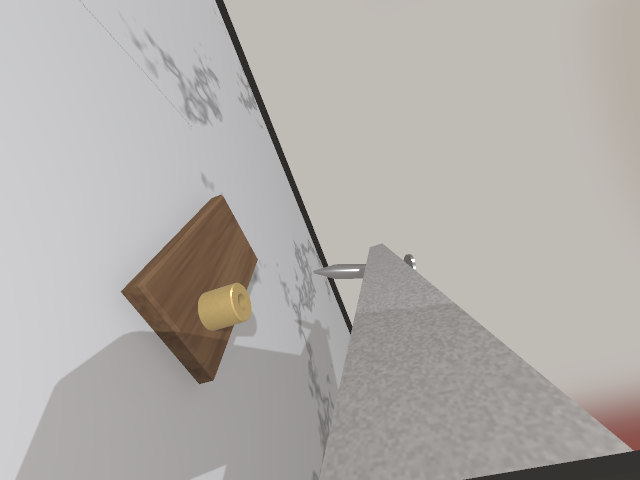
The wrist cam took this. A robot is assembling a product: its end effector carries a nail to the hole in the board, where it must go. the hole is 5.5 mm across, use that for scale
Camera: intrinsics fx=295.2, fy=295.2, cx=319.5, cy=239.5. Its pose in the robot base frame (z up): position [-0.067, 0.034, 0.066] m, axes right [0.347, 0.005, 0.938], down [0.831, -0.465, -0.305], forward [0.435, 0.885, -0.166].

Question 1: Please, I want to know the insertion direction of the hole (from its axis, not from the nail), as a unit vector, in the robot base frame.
[0.00, 0.00, -1.00]
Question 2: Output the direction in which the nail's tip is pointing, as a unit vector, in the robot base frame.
[-0.35, -0.04, -0.94]
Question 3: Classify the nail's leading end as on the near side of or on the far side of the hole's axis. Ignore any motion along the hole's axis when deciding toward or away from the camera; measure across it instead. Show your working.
Tip at (313, 272), hole at (242, 301)
Gap along the axis ≈ 24.9 mm
Pushed straight in, it lands at (245, 292)
Its miss has a component of 5.6 px to the far side
Scale that way ≈ 1.38 px/mm
Offset = 5.6 / 1.38 = 4.1 mm
Answer: Far side
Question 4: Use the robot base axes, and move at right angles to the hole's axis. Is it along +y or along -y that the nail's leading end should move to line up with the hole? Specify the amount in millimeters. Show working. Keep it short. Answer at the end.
Move toward the bottom of the picture ≈ 2.5 mm, along [0.84, -0.54, 0.00]
Move to the far side ≈ -4.0 mm, along [0.54, 0.84, 0.00]
y: 2.5 × -0.54 + -4.0 × 0.84 = -4.7 mm
Answer: -y, 4.7 mm
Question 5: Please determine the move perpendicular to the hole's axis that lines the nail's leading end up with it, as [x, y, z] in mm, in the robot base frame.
[-0.1, -4.7, 0.0]
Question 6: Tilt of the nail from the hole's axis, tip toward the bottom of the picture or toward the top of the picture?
Up
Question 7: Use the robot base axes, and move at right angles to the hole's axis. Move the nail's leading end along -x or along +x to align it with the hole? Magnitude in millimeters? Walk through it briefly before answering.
Move toward the bottom of the picture ≈ 2.5 mm, along [0.84, -0.54, 0.00]
Move to the far side ≈ -4.0 mm, along [0.54, 0.84, 0.00]
x: 2.5 × 0.84 + -4.0 × 0.54 = -0.1 mm
Answer: -x, 0.1 mm
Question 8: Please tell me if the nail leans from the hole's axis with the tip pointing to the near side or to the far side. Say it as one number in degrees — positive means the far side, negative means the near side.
-13
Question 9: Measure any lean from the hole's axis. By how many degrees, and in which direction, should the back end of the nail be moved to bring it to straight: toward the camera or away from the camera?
13°, toward the camera
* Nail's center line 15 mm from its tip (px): (358, 271)
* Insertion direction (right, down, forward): [-0.94, 0.30, 0.17]
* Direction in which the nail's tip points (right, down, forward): [-1.00, 0.01, -0.03]
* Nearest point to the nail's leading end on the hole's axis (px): (312, 280)
